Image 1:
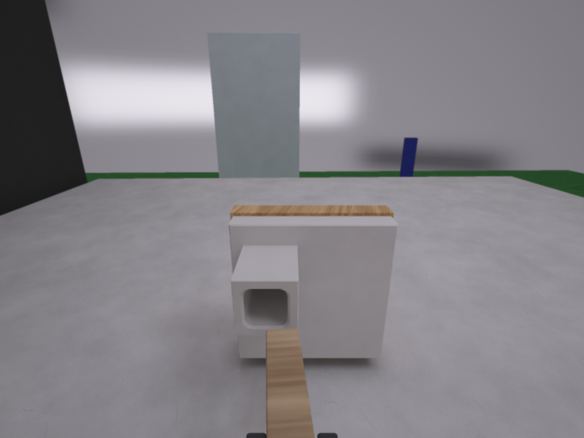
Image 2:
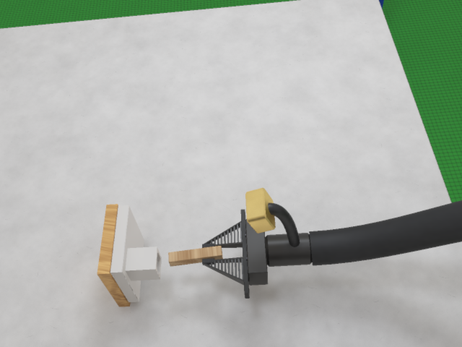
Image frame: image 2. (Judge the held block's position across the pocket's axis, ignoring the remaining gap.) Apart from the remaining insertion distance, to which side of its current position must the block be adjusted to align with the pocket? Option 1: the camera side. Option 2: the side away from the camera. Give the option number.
1
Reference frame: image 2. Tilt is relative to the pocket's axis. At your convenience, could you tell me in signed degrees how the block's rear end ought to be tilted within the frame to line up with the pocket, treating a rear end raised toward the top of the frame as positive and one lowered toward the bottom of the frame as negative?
-4°
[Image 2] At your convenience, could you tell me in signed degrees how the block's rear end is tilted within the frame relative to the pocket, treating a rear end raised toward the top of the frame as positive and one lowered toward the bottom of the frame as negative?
+4°
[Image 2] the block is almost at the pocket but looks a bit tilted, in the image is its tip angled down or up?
its tip is angled down.
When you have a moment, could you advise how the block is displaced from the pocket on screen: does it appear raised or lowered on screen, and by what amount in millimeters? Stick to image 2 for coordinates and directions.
Raised, 3.8 mm
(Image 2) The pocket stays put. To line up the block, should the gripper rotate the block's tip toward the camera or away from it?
Rotate the tip 2° away from the camera.
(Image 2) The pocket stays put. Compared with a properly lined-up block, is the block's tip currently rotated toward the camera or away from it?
The tip is rotated 2° toward the camera.
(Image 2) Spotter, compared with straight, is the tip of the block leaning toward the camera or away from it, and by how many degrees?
Toward the camera, 2°
